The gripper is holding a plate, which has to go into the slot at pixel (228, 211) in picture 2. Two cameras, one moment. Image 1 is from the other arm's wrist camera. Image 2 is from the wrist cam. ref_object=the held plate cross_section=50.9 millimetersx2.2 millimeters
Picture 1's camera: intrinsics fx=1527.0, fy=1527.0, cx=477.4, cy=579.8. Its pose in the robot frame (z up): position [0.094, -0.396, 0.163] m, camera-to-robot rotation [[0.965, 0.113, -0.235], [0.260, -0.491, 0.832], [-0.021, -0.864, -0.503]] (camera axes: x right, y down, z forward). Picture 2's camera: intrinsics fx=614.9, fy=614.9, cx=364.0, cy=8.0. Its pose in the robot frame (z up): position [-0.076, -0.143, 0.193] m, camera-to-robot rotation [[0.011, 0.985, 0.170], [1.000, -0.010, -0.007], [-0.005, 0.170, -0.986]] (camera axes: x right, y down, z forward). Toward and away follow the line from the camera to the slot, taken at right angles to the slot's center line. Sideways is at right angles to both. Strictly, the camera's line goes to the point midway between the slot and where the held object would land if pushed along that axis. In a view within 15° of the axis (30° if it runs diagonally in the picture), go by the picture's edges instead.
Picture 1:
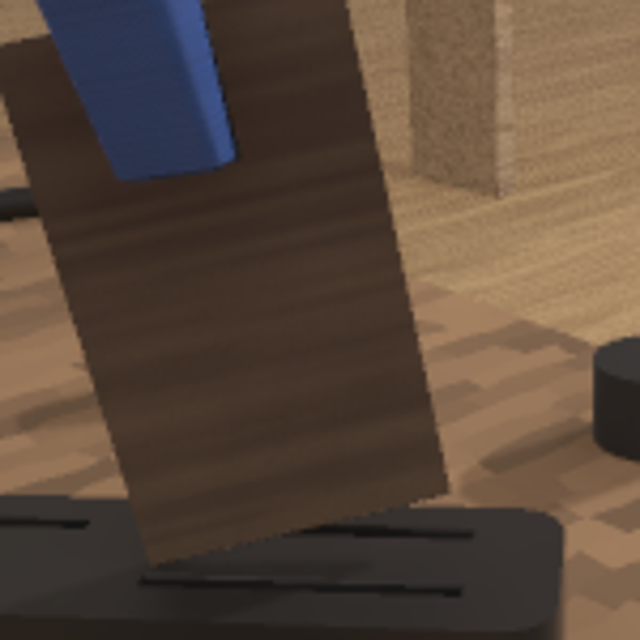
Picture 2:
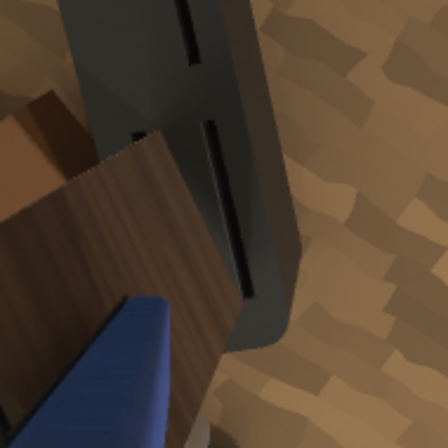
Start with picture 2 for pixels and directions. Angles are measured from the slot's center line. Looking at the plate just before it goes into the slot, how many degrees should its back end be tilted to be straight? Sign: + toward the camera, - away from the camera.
-9°
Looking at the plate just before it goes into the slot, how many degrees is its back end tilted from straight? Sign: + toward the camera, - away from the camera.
+9°
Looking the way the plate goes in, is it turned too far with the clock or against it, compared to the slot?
Against it
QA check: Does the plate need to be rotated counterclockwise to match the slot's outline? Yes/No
No
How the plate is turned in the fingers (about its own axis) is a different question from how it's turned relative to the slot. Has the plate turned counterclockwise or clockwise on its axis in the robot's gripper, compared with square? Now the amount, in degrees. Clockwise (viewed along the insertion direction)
Counterclockwise, 26°
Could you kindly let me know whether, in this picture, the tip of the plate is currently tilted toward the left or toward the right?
The tip is tilted toward the right.
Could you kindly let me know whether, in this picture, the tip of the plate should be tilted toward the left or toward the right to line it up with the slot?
The tip should be tilted toward the left.
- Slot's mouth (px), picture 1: x=321, y=529
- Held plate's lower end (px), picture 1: x=301, y=528
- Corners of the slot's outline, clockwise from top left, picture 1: x=175, y=521, x=473, y=529, x=471, y=538, x=170, y=529
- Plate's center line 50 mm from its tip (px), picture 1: x=224, y=234
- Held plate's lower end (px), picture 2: x=197, y=217
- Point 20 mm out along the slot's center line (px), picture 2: x=209, y=253
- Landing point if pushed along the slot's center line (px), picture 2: x=201, y=210
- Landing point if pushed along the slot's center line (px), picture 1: x=303, y=549
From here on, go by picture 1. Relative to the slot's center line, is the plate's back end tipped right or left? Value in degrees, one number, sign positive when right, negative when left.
-9
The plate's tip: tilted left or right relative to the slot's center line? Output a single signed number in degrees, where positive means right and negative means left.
+9
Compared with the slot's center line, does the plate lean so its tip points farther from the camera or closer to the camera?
Closer
